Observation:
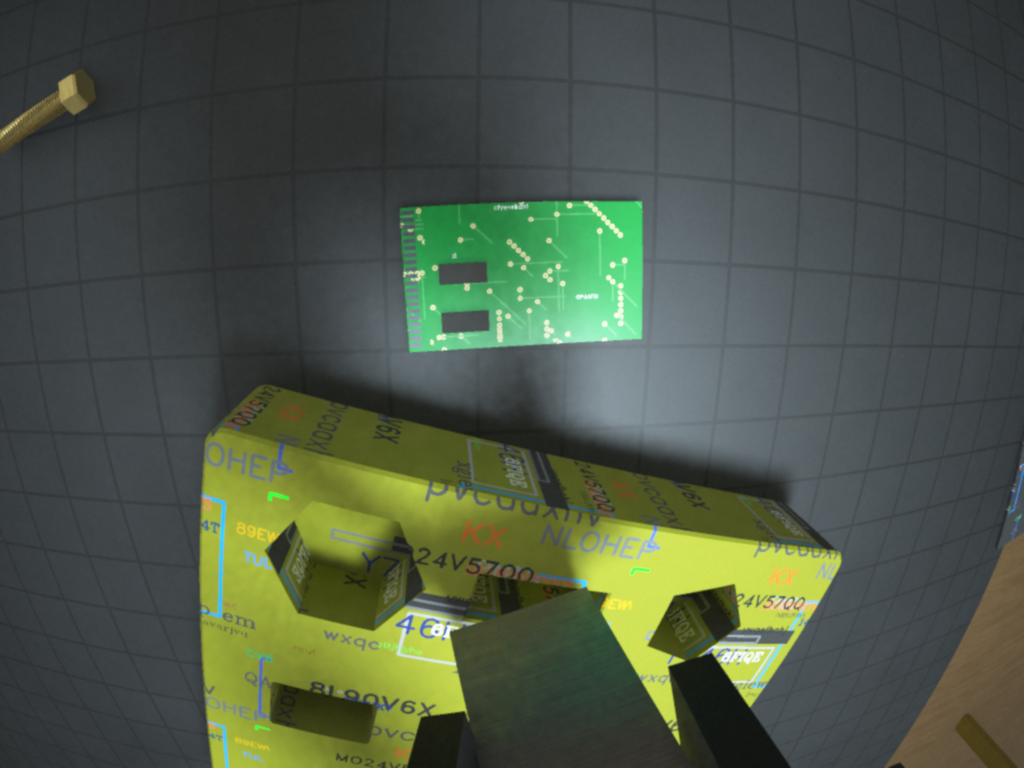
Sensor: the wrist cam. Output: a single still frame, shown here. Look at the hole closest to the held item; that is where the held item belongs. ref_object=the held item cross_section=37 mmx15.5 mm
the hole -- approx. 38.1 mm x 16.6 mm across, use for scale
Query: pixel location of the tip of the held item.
(524, 629)
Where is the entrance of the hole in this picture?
(537, 608)
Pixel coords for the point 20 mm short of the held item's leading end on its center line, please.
(545, 683)
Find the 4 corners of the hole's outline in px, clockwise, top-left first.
(479, 574), (609, 594), (588, 636), (464, 619)
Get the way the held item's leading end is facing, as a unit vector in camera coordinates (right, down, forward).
[-0.22, -0.27, 0.94]
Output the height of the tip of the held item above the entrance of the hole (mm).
11.2 mm
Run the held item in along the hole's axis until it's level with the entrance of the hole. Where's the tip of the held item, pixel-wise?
(519, 603)
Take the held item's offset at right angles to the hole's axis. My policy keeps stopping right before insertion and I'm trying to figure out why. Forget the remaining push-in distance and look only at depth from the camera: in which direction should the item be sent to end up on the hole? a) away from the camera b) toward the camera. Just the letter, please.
a
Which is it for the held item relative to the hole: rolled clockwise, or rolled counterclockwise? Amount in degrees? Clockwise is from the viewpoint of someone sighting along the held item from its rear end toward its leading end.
counterclockwise, 30.0°
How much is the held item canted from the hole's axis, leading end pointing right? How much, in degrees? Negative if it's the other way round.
-6.5
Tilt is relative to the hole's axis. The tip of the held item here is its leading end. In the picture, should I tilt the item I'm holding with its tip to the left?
No
